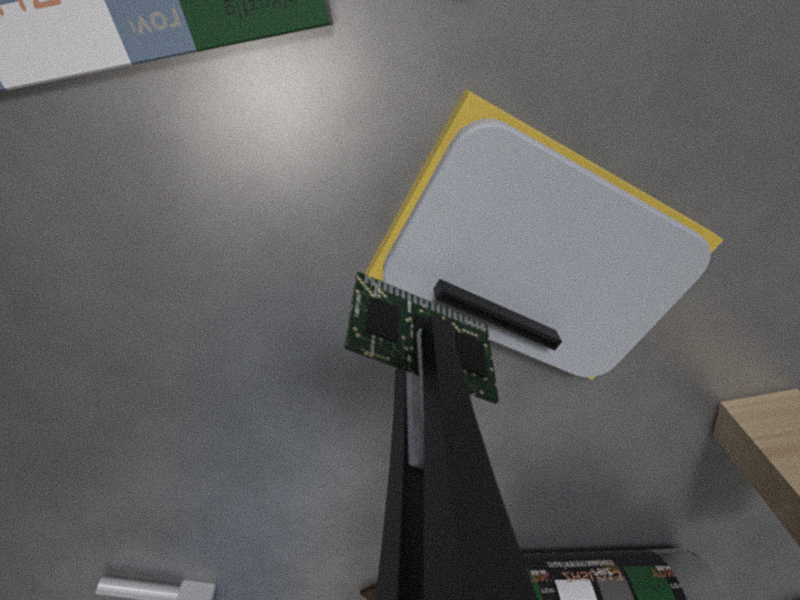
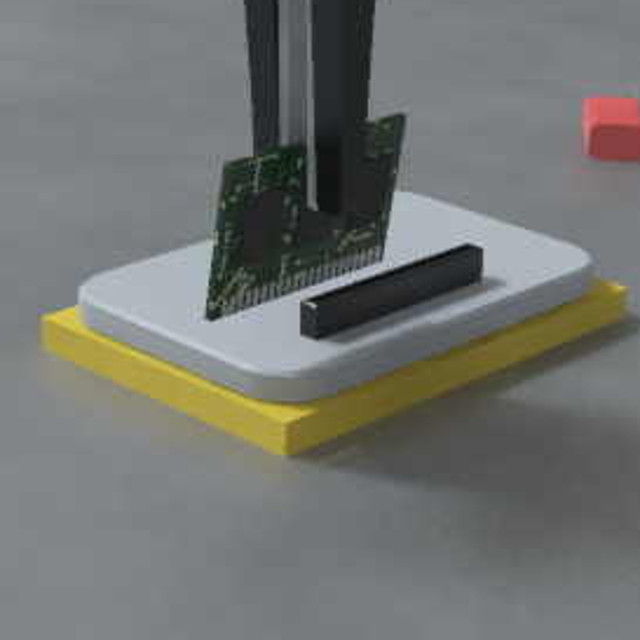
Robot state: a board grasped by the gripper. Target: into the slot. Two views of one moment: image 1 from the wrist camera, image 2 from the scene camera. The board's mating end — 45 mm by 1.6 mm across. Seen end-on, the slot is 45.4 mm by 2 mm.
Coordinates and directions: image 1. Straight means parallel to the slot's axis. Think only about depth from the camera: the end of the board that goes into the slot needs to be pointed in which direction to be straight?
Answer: Away from the camera
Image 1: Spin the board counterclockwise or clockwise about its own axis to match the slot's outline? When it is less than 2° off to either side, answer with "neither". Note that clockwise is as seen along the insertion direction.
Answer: neither
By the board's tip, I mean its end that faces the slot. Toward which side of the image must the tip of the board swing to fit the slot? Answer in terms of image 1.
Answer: Left
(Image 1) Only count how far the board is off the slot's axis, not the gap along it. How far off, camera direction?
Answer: 19 mm too close to the camera.
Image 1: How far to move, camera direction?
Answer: 19 mm away from the camera.
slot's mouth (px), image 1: x=501, y=322
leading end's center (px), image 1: x=424, y=300
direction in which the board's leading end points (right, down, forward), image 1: [0.03, -0.64, 0.76]
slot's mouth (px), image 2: x=395, y=272
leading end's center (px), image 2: x=296, y=289
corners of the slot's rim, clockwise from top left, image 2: x=309, y=299, x=468, y=244, x=475, y=247, x=317, y=302
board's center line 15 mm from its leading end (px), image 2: x=307, y=216
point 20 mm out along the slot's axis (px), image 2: x=399, y=174
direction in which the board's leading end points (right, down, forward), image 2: [-0.15, 0.86, 0.49]
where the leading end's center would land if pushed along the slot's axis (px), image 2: x=296, y=311
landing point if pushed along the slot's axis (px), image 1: x=422, y=293
